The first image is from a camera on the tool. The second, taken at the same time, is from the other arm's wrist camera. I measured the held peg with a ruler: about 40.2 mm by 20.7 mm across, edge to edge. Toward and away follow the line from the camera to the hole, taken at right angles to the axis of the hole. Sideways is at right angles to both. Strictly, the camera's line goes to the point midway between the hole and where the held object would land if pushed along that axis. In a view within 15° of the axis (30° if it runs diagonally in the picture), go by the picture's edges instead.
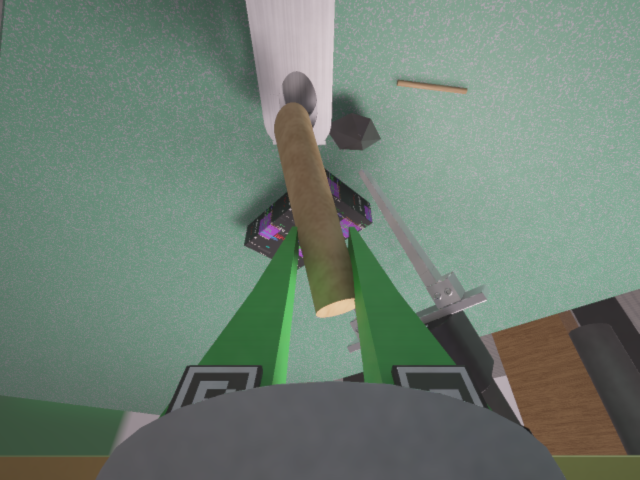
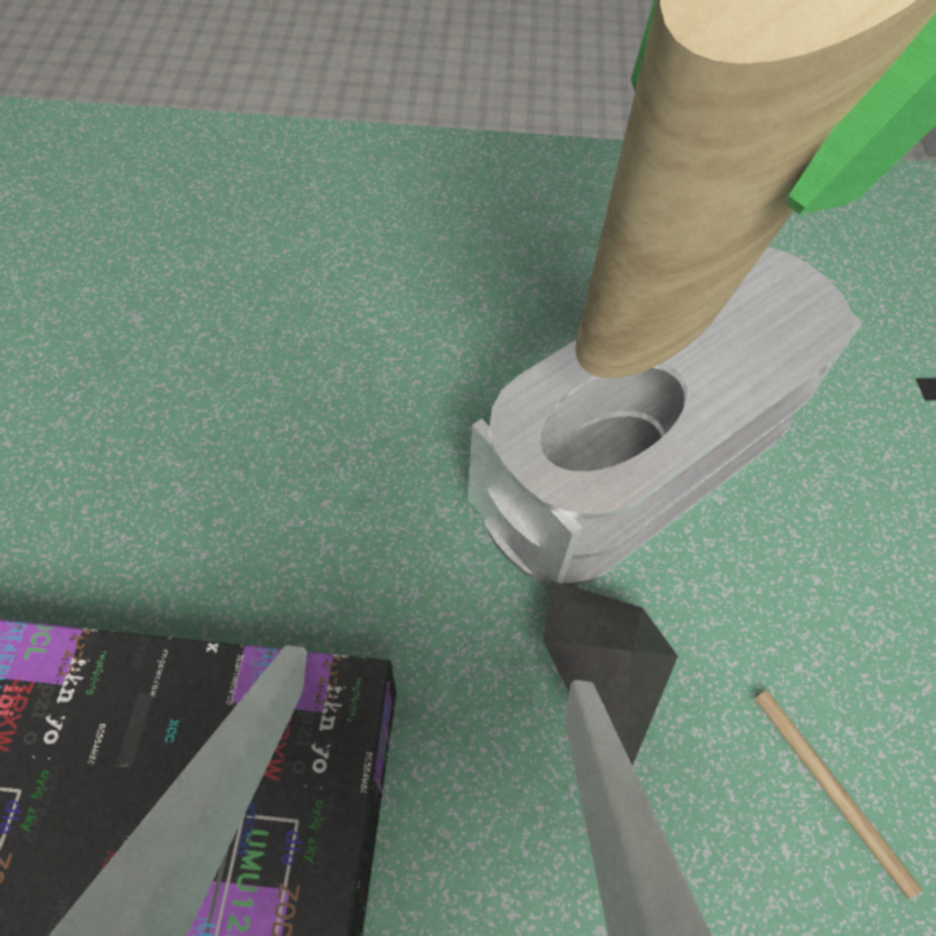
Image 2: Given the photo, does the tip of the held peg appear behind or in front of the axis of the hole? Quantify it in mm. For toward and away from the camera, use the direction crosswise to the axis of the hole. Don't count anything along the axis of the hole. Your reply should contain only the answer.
Behind, 4.6 mm
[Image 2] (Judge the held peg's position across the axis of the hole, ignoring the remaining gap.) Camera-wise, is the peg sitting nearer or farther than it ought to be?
farther
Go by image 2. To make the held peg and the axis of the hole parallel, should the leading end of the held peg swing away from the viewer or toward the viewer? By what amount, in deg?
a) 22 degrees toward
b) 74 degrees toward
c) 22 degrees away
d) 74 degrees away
a
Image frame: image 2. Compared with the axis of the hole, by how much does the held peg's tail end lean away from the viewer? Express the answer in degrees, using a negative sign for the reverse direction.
-22
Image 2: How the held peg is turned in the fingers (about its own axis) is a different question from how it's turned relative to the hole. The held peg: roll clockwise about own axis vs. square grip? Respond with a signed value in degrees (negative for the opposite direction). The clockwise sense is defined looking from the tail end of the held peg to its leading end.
2
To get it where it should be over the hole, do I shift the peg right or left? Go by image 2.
left
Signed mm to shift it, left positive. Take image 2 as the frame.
1.0 mm
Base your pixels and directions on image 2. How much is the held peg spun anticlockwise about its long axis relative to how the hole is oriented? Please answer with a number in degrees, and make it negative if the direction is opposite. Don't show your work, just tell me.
0
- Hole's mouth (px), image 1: (298, 107)
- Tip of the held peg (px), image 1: (292, 130)
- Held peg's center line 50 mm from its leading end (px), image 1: (313, 209)
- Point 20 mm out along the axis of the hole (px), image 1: (297, 124)
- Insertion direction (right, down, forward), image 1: [0.00, -0.78, 0.63]
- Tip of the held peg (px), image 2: (655, 309)
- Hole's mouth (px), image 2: (615, 413)
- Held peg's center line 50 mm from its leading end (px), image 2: (713, 191)
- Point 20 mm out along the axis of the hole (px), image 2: (632, 363)
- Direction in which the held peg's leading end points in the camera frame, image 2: [0.06, 0.16, 0.99]
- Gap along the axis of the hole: 33.4 mm
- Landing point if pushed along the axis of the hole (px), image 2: (624, 400)
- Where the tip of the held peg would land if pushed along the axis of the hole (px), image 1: (295, 100)
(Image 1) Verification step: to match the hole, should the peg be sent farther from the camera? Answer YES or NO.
YES
